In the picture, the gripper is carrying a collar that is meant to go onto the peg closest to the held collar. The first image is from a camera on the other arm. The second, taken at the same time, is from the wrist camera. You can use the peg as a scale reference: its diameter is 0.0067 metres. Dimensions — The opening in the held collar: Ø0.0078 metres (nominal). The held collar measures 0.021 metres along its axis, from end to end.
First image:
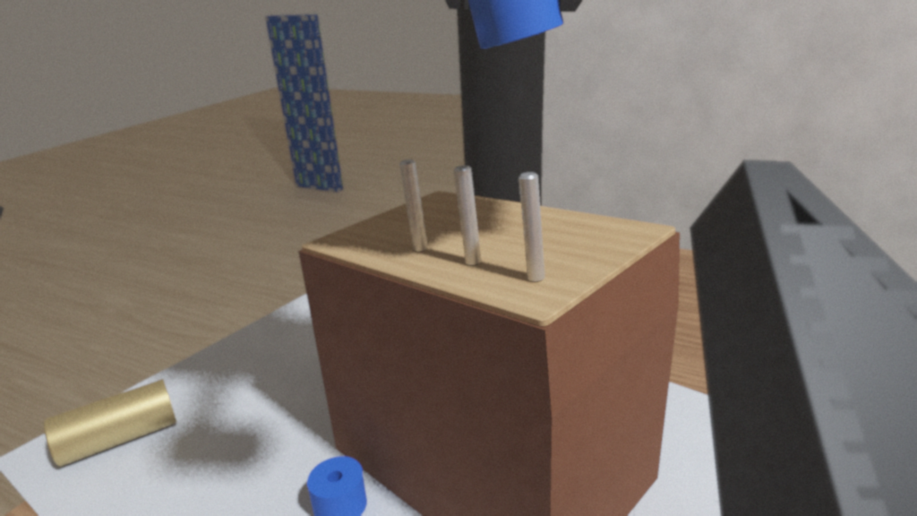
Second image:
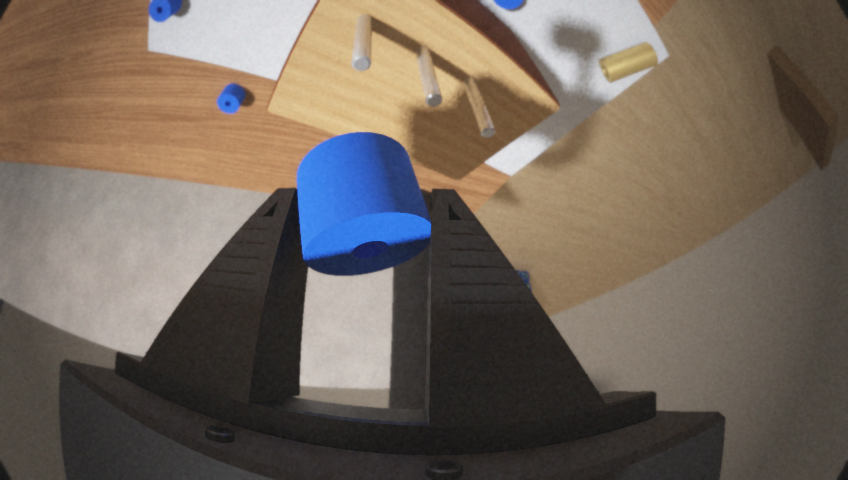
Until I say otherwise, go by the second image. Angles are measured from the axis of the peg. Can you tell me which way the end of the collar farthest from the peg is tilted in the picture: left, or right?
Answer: Right
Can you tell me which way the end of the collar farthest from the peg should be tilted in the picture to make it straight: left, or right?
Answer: Left
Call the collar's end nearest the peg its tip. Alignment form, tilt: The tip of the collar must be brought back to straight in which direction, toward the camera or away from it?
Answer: The tip must be brought back 2° toward the camera.
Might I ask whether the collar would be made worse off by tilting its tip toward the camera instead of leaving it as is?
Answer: No
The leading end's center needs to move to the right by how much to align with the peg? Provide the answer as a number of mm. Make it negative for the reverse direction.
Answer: +1.0
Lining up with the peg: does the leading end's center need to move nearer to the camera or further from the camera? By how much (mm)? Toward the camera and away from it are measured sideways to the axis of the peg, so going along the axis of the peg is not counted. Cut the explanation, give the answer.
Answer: nearer, 2.8 mm
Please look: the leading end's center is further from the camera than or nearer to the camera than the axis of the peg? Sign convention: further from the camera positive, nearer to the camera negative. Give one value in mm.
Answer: +2.8
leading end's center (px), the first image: (521, 36)
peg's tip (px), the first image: (528, 174)
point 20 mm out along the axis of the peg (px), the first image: (523, 117)
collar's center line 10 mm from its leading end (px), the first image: (514, 4)
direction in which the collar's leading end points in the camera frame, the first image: [0.28, 0.89, 0.36]
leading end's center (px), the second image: (354, 173)
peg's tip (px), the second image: (361, 64)
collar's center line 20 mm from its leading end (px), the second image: (369, 246)
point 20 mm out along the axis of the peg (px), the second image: (359, 99)
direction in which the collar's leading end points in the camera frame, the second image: [-0.28, -0.87, 0.40]
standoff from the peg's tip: 45.8 mm
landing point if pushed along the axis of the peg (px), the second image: (357, 71)
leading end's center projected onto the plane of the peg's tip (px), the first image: (532, 172)
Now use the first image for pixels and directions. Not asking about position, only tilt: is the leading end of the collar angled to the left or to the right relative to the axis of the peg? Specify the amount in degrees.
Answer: right, 9°
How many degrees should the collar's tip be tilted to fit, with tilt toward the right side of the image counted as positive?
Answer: -9°
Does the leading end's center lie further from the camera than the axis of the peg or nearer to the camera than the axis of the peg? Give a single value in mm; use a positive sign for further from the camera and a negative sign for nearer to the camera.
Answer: +2.6
